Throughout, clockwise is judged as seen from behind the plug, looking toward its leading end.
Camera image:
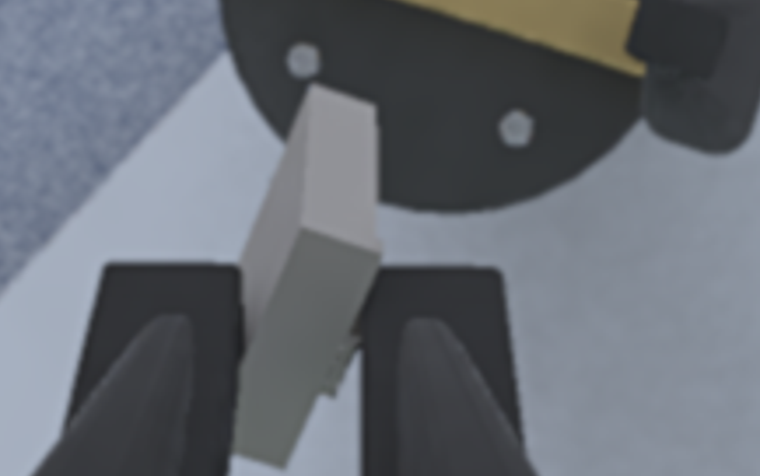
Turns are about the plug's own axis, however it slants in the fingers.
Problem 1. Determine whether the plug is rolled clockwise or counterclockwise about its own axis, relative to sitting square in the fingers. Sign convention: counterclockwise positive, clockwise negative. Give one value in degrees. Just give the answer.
-21
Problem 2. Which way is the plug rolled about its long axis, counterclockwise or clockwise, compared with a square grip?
clockwise
